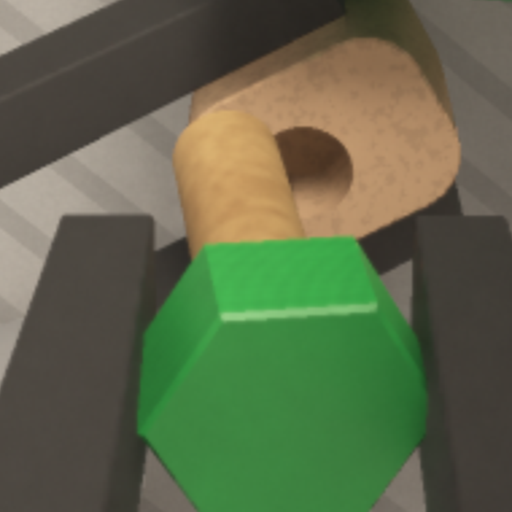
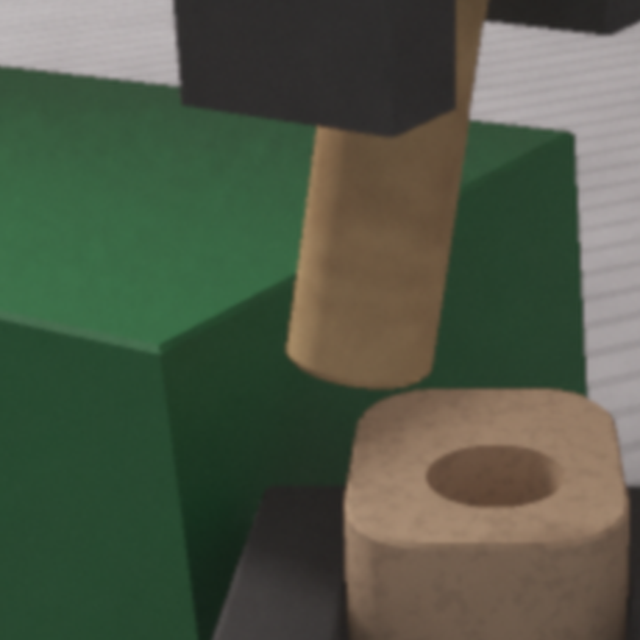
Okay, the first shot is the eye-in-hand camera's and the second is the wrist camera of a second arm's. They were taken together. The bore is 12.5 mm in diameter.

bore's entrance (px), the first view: (302, 172)
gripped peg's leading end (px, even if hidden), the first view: (224, 154)
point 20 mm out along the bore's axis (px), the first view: (304, 248)
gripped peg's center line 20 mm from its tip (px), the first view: (248, 247)
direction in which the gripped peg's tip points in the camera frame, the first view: [-0.17, -0.40, 0.90]
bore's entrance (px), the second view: (495, 475)
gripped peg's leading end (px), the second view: (358, 366)
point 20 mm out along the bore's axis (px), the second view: (495, 265)
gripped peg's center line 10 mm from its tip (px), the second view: (374, 253)
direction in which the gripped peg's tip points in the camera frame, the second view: [-0.15, 0.96, 0.23]
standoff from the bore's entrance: 12 mm
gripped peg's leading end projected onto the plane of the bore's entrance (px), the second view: (362, 497)
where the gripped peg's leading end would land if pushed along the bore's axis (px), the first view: (228, 111)
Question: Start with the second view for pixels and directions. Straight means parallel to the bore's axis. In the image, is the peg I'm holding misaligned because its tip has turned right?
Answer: No
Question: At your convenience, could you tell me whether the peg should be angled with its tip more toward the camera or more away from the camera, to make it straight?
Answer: Away
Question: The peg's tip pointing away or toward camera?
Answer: toward
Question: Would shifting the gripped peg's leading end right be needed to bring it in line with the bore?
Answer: yes
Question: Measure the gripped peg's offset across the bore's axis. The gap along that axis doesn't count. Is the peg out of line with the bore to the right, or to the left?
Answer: left
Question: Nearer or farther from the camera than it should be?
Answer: nearer
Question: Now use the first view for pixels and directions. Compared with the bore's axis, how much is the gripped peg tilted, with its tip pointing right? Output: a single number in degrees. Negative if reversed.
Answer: -9
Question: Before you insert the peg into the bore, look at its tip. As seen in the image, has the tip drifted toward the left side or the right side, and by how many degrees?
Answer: The left side, 9 degrees
